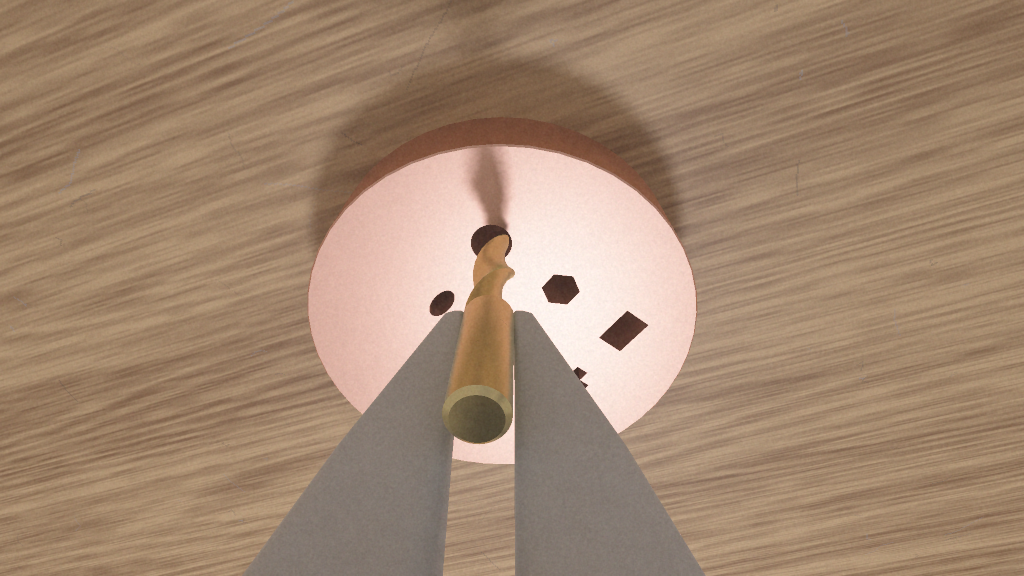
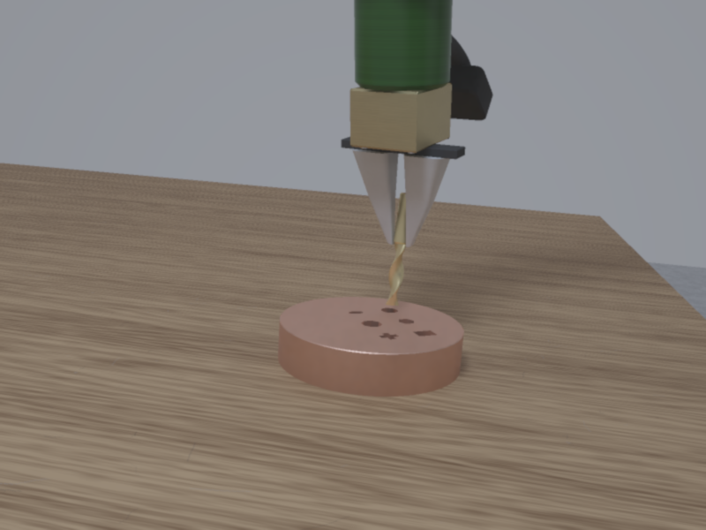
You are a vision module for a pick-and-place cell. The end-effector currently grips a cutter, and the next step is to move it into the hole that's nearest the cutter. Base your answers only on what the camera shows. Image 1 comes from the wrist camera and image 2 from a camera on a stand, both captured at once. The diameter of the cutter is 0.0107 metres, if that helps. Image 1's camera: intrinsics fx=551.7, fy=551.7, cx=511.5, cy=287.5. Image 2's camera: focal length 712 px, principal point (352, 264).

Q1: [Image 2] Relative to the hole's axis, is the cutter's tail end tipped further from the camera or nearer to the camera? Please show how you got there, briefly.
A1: If it were straight, the cutter would be seen about 74° from end-on
It's seen about 83° from end-on
Its tail end leans 83 - 74 = 9° further from the camera, so its leading end points nearer to the camera
Answer: Further

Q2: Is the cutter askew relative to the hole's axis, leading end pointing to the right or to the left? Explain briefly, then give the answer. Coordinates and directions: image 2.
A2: Leading end at (391, 305)
50 mm back along its center line: (401, 235)
If it were straight, that would be at (397, 235)
The difference has a component of 4.3 px to the right
At about 1.43 px/mm, that's 4.3 / 1.43 = 3.0 mm
Its tail end leans asin(3.0 / 50) = 3° that way, so its leading end points to the left
Answer: Left
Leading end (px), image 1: (496, 250)
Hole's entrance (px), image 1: (491, 243)
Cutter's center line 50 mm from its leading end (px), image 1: (487, 329)
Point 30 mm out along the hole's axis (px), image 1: (487, 300)
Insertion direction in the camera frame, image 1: [0.00, -0.53, 0.85]
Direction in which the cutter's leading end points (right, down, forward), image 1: [0.01, -0.38, 0.92]
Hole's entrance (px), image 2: (389, 310)
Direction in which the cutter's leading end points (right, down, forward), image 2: [-0.13, 0.99, 0.07]
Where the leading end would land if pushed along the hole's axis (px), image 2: (391, 310)
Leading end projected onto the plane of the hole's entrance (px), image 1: (497, 243)
